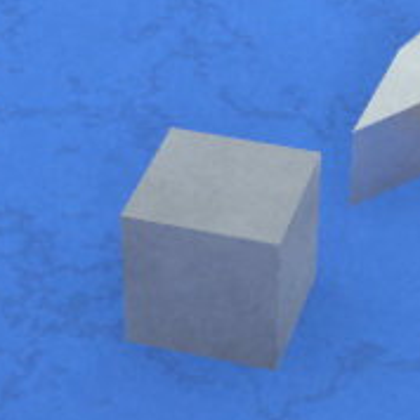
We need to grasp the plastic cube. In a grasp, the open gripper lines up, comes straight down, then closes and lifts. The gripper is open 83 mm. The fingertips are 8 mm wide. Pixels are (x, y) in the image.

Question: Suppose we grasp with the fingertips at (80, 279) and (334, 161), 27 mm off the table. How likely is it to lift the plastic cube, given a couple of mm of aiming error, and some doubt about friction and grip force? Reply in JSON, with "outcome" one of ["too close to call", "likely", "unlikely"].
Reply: {"outcome": "likely"}
